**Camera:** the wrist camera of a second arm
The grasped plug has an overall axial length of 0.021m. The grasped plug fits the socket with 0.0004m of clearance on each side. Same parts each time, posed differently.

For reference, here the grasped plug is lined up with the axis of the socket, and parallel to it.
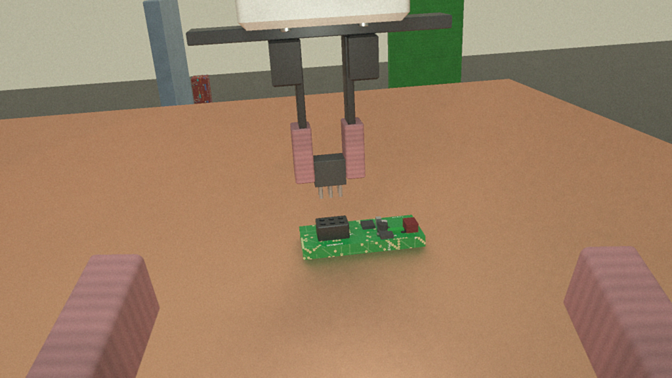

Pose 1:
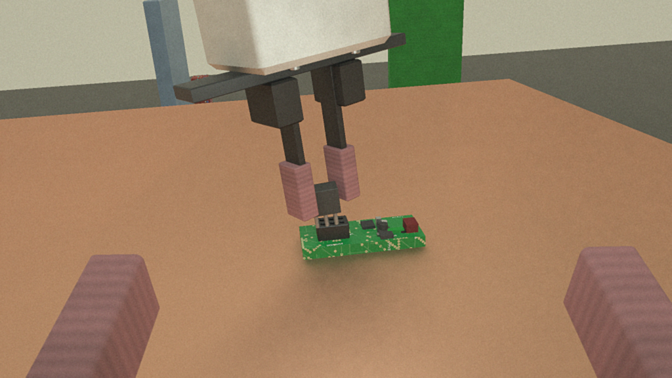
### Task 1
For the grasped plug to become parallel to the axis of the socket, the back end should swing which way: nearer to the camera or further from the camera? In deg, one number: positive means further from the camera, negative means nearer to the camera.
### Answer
1
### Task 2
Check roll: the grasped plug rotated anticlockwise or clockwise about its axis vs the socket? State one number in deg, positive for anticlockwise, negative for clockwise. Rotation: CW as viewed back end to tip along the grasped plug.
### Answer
0
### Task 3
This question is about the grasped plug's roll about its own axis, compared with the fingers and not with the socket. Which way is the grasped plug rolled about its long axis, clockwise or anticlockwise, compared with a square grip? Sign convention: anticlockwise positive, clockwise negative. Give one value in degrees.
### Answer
-32

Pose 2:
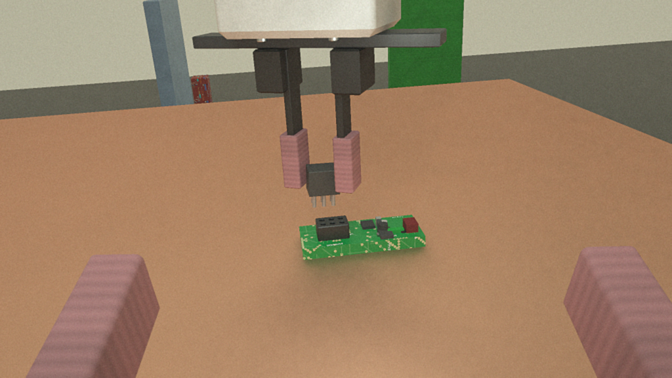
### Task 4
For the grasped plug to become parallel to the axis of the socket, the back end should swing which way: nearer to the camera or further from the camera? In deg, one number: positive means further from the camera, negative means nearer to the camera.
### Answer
3
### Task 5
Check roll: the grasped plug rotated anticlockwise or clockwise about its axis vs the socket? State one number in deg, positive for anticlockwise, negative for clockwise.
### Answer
3
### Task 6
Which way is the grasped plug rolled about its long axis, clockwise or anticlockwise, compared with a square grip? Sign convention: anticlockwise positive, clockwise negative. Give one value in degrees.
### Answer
30

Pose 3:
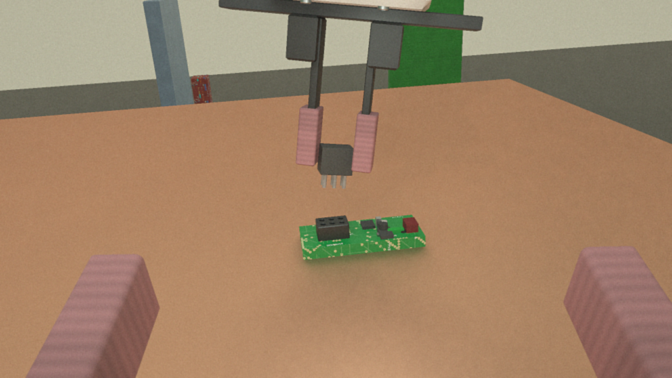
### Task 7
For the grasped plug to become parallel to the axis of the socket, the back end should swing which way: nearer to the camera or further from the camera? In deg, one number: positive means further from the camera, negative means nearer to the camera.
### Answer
-6
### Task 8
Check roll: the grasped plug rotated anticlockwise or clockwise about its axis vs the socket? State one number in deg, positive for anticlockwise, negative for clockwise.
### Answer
3
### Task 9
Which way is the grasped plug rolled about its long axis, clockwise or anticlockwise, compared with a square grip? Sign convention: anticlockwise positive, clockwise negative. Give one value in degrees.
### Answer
19

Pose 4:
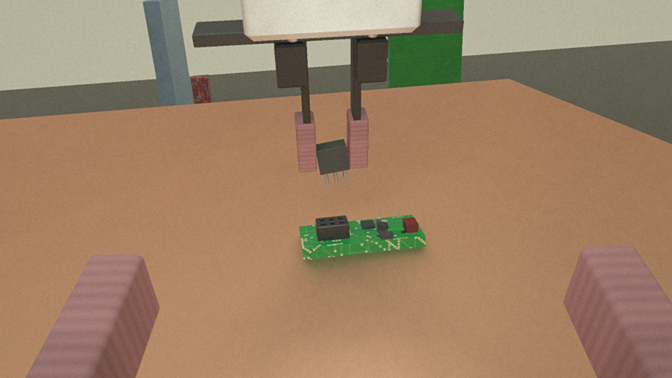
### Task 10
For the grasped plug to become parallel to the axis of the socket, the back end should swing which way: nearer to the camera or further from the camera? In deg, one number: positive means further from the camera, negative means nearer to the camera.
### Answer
3
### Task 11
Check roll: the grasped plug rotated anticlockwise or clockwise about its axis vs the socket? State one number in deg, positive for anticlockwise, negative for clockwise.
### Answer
-2
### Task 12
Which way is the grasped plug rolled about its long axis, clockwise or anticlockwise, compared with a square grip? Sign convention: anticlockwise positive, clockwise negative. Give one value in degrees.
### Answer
0

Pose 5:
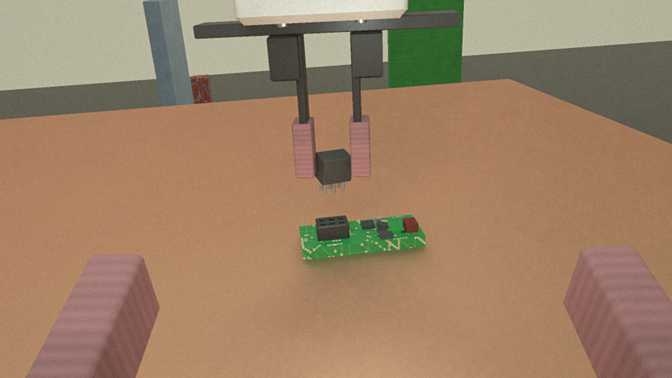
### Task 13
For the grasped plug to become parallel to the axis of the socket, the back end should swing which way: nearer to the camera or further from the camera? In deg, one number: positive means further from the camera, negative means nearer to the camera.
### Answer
8
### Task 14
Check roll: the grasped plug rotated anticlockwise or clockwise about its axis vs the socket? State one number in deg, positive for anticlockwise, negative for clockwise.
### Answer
17
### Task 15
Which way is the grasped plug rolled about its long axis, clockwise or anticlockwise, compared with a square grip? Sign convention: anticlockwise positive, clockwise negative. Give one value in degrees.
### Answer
28

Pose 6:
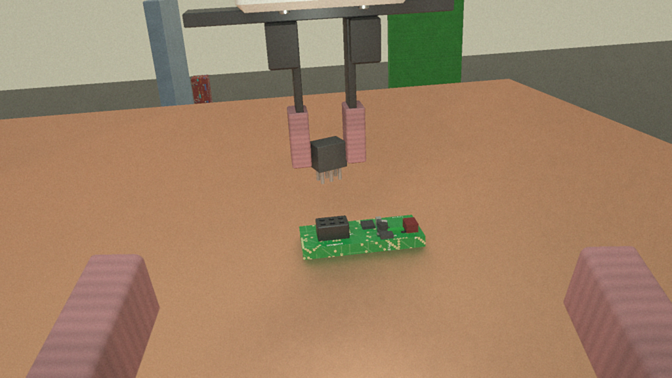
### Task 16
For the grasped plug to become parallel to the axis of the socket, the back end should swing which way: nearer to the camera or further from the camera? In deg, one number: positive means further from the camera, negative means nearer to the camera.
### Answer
3
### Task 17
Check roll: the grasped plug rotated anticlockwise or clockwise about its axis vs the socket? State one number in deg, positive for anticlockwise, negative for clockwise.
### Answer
20
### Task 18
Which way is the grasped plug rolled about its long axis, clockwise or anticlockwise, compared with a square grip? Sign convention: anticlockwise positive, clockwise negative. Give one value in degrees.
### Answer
20
